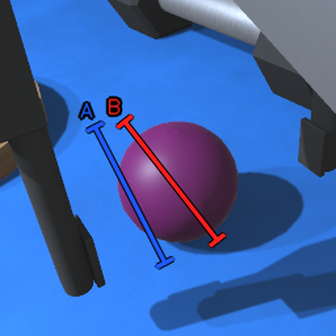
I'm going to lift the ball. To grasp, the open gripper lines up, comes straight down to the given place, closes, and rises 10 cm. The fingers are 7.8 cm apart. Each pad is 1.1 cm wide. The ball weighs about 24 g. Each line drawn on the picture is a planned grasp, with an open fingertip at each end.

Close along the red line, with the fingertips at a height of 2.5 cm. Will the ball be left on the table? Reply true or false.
false
